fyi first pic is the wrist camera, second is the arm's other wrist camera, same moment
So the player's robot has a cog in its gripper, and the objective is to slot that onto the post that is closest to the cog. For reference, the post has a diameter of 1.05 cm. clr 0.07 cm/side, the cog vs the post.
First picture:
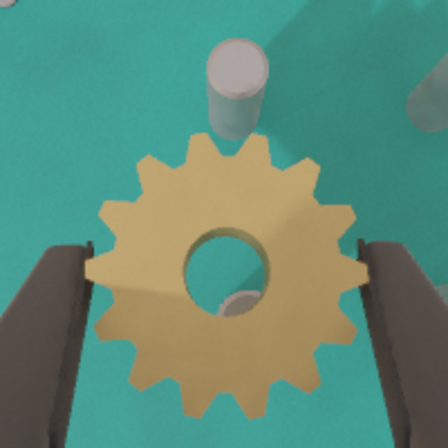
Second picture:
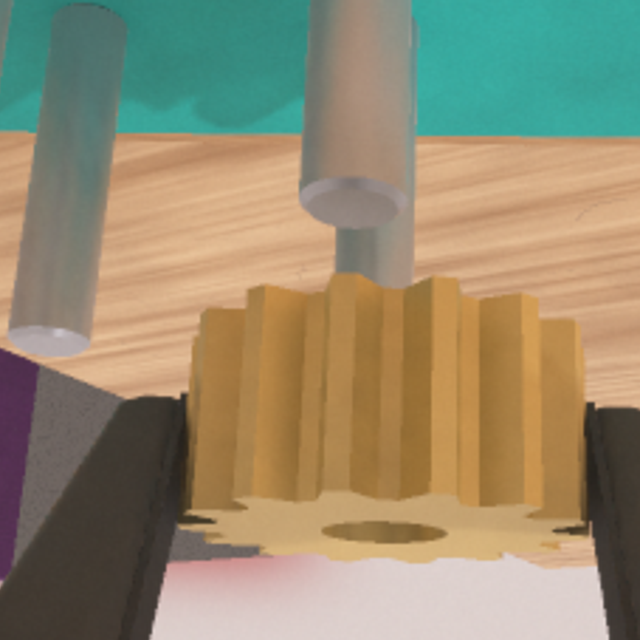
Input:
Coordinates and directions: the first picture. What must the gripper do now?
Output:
Move the cog 0.004 m right and 0.007 m down in the image. Then push it straight on.
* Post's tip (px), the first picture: (248, 323)
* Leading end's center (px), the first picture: (225, 276)
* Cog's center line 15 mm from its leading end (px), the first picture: (226, 272)
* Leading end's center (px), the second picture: (389, 345)
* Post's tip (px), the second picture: (352, 209)
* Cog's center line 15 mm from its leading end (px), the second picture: (385, 496)
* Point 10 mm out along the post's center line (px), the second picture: (349, 306)
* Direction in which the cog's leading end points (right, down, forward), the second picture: [0.02, -0.94, 0.34]
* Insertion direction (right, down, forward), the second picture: [0.02, -0.93, 0.36]
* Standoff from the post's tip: 0.011 m
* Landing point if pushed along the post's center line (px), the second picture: (391, 240)
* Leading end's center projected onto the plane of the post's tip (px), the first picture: (224, 278)
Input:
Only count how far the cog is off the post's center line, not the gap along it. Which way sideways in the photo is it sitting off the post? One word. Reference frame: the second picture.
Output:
right
